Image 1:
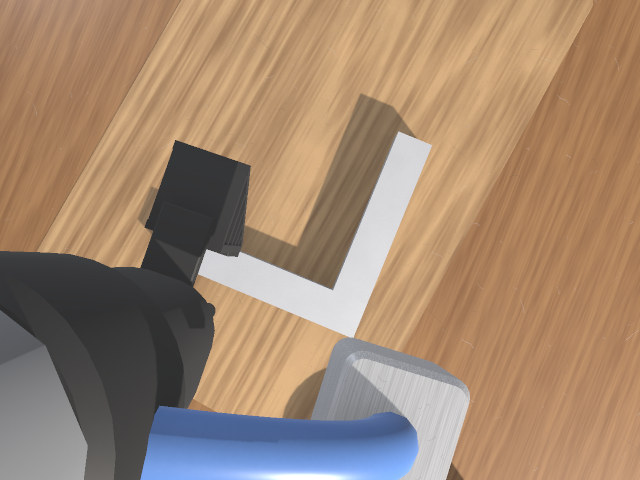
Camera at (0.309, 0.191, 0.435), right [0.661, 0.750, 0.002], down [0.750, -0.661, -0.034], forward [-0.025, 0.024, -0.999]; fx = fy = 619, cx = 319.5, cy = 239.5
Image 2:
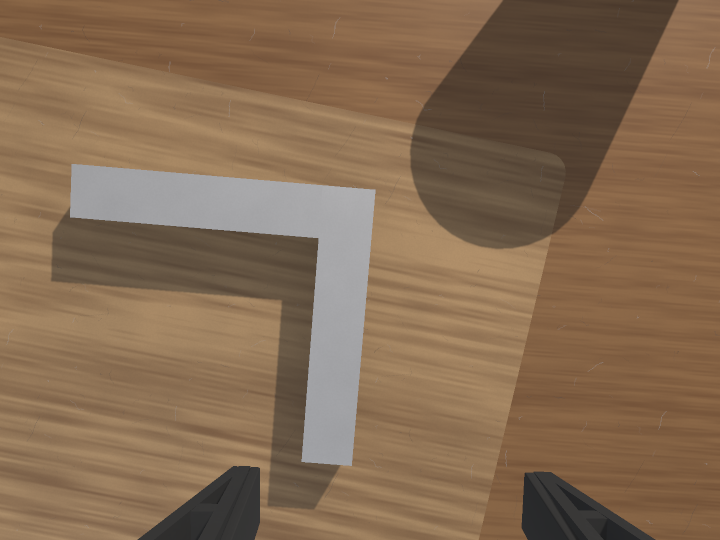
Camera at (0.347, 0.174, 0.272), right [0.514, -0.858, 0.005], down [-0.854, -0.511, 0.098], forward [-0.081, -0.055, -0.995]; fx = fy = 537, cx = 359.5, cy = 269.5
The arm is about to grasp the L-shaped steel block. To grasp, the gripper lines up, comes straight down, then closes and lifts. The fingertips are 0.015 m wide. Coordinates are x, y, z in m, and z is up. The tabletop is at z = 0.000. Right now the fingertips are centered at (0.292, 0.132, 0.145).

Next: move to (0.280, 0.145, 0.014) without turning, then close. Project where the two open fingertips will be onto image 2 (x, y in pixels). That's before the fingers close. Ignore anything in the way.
(273, 364) and (405, 366)

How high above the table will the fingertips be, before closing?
0.014 m

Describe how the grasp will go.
It swings in the fingers, since they grip too far from its center of mass.

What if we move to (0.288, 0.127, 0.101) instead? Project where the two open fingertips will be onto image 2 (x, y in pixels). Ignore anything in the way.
(290, 441) and (486, 445)

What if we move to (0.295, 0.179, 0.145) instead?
(96, 388) and (365, 393)

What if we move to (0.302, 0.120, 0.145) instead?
(321, 487) and (583, 492)

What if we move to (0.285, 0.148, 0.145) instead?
(189, 484) and (452, 489)
